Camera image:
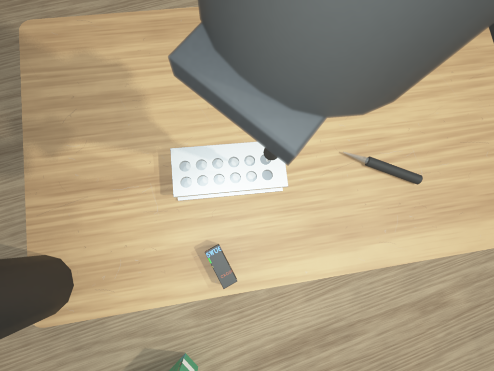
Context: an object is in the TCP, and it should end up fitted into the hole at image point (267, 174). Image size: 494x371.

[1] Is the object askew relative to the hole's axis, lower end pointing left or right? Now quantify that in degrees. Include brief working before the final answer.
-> Lower end at (267, 160)
20 mm back along its center line: (269, 156)
If it were straight, that would be at (270, 154)
The difference has a component of 1.1 px left
At about 1.22 px/mm, that's 1.1 / 1.22 = 0.9 mm
Its back end leans asin(0.9 / 20) = 3° that way, so its lower end points right
=> right, 3°

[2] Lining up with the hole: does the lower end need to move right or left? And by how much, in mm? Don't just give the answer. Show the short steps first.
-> Lower end at (267, 160), hole at (267, 174)
Gap along the axis ≈ 63.0 mm
Pushed straight in, it lands at (258, 175)
Its miss has a component of 8.6 px left
Scale that way ≈ 0.91 px/mm
Offset = 8.6 / 0.91 = 9.5 mm
=> right, 9.5 mm

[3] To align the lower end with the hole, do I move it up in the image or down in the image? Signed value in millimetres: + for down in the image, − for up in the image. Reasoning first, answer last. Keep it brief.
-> Lower end at (267, 160), hole at (267, 174)
Gap along the axis ≈ 63.0 mm
Pushed straight in, it lands at (258, 175)
Its miss has a component of 0.4 px down in the image
Scale that way ≈ 0.9 px/mm
Offset = 0.4 / 0.9 = 0.4 mm
=> -0.4

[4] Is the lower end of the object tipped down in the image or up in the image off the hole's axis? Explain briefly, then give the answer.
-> Lower end at (267, 160)
20 mm back along its center line: (269, 156)
If it were straight, that would be at (270, 154)
The difference has a component of 1.3 px down in the image
At about 1.19 px/mm, that's 1.3 / 1.19 = 1.1 mm
Its back end leans asin(1.1 / 20) = 3° that way, so its lower end points up in the image
=> up

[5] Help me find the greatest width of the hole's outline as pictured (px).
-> 11 px

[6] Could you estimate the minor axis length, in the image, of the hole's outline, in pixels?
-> 11 px

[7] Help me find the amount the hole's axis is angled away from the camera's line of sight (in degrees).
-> 14°

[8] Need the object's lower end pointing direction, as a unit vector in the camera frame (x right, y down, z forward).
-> [-0.03, 0.11, 0.99]

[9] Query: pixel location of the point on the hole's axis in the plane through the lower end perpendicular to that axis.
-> (277, 160)
